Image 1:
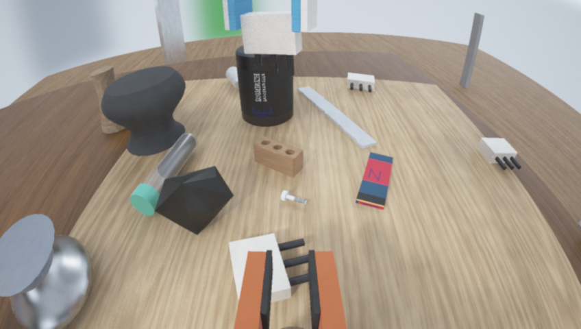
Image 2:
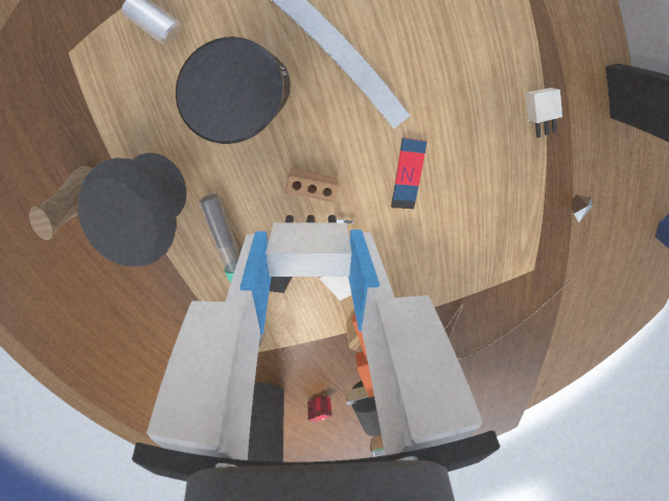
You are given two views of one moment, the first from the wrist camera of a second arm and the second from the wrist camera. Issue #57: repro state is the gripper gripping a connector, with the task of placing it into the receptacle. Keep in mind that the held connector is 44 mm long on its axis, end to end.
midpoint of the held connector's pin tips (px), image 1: (274, 73)
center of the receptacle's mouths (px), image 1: (277, 146)
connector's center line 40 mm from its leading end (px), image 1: (270, 17)
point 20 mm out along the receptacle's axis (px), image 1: (276, 124)
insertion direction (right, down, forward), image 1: [0.01, 0.78, 0.63]
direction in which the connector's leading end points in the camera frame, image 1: [0.05, 0.78, 0.63]
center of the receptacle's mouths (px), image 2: (312, 189)
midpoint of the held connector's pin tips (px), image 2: (310, 218)
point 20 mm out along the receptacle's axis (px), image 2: (312, 199)
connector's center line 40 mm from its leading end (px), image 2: (308, 260)
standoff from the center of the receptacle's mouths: 58.8 mm
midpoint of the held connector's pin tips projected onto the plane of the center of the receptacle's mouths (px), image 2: (309, 182)
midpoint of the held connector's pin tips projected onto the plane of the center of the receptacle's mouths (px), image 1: (277, 142)

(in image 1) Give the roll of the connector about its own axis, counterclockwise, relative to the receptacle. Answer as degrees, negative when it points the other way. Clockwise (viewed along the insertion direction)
14

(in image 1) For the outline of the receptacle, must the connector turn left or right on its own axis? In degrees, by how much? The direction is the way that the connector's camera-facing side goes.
left, 14°

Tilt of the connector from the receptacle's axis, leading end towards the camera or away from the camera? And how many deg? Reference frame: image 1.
0°

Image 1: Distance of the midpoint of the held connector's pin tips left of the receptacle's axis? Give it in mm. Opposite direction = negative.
-0.4

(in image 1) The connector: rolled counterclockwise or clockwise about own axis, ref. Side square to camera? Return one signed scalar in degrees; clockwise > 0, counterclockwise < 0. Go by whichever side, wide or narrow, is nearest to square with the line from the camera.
24

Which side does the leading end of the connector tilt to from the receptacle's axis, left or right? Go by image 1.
right

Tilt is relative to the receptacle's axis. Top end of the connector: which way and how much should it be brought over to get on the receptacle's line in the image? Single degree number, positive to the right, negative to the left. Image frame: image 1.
2°

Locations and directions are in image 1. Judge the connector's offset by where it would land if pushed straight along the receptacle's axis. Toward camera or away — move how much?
5.7 mm toward the camera.

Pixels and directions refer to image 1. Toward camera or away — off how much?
5.7 mm away from the camera.
